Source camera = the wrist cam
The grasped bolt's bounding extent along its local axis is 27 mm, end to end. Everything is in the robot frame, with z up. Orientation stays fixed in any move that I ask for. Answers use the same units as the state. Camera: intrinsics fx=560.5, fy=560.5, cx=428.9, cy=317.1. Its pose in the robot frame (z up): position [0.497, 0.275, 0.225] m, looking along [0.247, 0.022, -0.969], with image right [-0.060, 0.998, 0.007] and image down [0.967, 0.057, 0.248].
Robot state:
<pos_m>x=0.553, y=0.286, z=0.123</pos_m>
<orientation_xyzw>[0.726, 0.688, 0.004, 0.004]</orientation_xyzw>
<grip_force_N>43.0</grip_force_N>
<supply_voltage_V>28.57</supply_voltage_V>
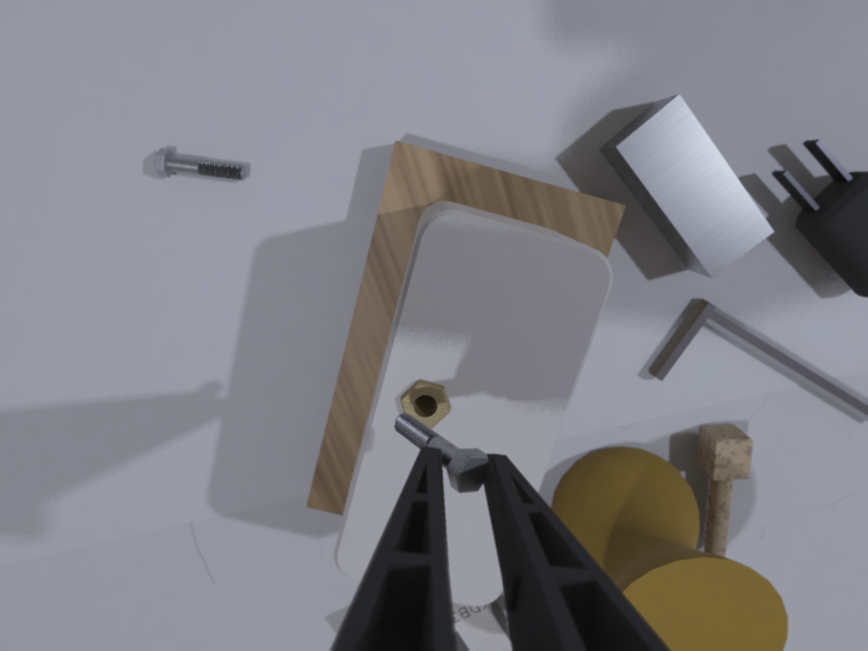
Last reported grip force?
43.0 N
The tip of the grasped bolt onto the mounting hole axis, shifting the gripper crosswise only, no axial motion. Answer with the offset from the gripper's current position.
x=0.000, y=0.005, z=0.000
